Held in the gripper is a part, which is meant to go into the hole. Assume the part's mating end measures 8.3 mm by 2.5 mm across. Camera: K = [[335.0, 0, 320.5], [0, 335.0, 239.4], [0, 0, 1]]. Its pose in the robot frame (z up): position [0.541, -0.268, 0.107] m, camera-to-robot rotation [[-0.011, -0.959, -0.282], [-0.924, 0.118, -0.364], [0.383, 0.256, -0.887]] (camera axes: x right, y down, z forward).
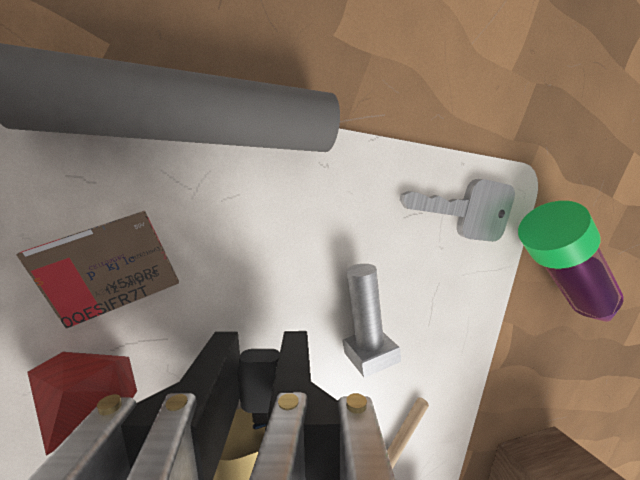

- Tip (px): (264, 421)
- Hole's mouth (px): (264, 423)
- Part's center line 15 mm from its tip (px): (262, 384)
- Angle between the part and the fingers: 89°
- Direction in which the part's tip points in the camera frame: [0.01, 0.96, 0.29]
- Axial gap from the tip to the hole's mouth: 2 mm
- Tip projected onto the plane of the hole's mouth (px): (265, 426)
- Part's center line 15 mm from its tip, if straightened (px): (262, 383)
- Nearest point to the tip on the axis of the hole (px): (264, 417)
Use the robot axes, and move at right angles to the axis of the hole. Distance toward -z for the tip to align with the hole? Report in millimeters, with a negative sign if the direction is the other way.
1
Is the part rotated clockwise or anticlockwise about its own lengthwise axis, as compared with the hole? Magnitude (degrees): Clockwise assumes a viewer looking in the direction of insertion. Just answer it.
23° clockwise
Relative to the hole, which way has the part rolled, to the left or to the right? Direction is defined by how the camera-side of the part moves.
Left
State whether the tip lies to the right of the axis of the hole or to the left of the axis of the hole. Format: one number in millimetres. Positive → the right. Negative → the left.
0
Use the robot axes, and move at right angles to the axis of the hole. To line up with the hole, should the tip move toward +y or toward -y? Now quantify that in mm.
0 mm
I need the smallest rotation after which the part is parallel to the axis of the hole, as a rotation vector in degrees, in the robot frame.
[0, 0, 0]
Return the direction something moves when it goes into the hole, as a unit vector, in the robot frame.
[-1.00, 0.00, 0.00]
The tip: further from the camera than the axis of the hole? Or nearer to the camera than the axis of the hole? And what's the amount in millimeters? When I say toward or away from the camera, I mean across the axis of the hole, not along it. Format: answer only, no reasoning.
1 mm nearer
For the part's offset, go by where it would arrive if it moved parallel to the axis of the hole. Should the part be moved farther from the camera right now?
Yes
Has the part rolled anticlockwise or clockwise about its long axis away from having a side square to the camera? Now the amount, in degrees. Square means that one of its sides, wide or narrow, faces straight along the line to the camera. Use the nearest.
13° clockwise
